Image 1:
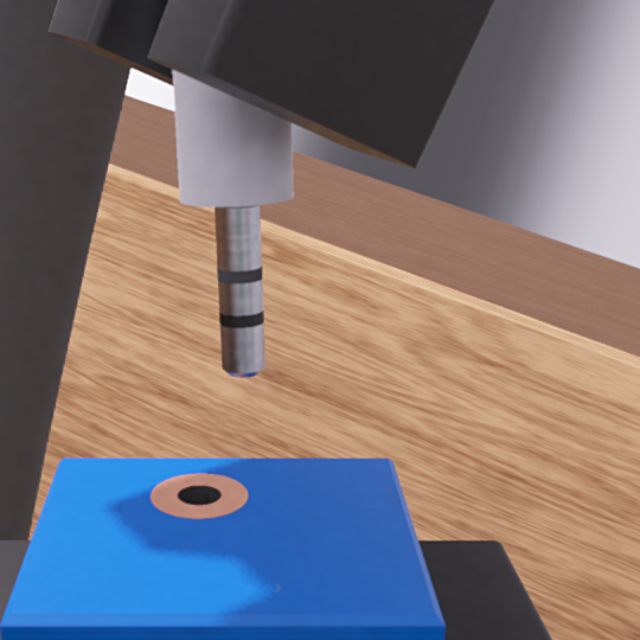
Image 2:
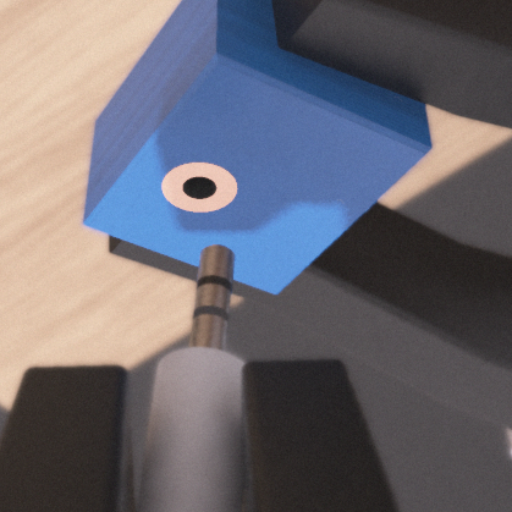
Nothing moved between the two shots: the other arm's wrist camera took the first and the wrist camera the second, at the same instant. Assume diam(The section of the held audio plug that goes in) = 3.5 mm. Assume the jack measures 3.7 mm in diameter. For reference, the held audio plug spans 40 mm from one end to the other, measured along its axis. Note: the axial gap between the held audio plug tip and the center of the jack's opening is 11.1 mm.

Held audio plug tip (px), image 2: (218, 251)

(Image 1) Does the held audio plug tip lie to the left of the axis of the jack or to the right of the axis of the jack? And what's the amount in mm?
Right, 3.7 mm
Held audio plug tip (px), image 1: (244, 373)
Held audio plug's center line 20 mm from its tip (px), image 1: (233, 118)
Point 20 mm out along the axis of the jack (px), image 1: (196, 264)
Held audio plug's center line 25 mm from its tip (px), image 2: (191, 486)

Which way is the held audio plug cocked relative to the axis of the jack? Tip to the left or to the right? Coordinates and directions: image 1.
Right

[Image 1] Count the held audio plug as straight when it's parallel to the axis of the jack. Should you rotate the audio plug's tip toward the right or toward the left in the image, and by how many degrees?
Toward the left, 2°

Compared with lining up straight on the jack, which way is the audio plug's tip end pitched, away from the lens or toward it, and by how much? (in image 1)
Toward the lens, 4°

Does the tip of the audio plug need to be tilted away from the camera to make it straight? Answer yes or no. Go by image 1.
yes
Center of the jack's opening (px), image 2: (199, 187)
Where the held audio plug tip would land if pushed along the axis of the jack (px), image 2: (219, 168)
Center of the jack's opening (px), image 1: (199, 495)
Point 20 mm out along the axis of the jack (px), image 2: (194, 344)
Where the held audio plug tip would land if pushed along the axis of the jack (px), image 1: (243, 497)
